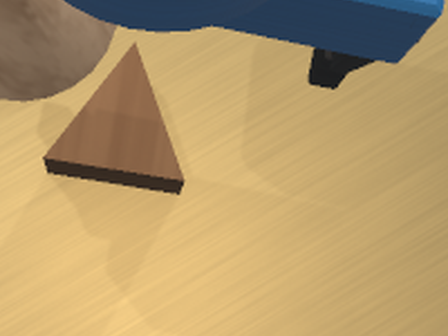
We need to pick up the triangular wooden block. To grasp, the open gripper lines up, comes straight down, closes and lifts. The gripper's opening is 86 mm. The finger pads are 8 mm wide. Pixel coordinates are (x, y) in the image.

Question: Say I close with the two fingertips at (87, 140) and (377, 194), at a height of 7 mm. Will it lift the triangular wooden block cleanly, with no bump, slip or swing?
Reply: No
